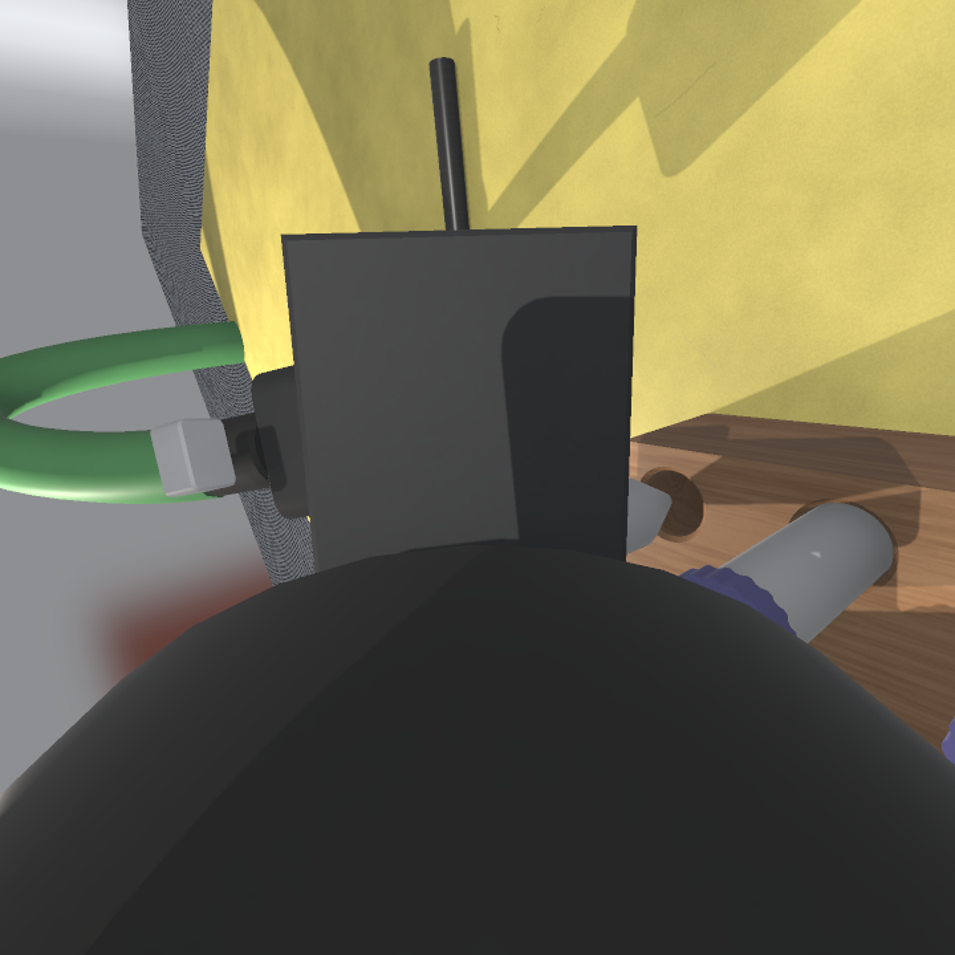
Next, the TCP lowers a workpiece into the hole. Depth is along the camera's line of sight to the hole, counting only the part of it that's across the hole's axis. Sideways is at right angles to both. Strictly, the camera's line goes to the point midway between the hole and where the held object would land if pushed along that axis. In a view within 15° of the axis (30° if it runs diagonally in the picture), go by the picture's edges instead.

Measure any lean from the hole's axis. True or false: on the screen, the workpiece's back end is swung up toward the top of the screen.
True
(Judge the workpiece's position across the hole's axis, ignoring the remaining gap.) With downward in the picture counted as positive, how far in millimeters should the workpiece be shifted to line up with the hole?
+2 mm
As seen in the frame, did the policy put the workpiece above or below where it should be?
Above
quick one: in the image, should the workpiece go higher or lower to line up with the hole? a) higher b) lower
b
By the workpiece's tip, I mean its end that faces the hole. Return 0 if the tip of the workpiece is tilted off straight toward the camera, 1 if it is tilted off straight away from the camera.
1
